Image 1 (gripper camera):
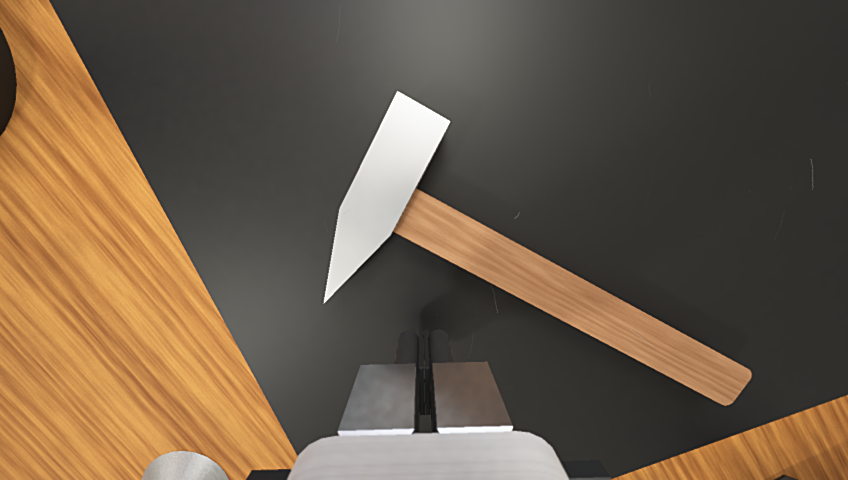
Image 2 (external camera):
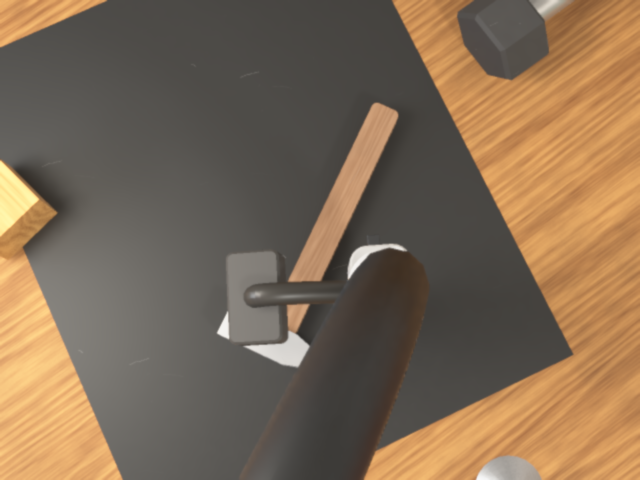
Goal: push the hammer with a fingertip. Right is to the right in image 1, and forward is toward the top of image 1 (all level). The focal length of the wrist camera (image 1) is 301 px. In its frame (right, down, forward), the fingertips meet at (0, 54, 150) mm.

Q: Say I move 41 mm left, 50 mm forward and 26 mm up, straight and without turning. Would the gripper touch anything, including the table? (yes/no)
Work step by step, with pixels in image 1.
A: Path of the gripper's tip: (423, 348) to (318, 262)
Height above the table: 14 mm to 40 mm
Nothing is in the way.
Answer: no
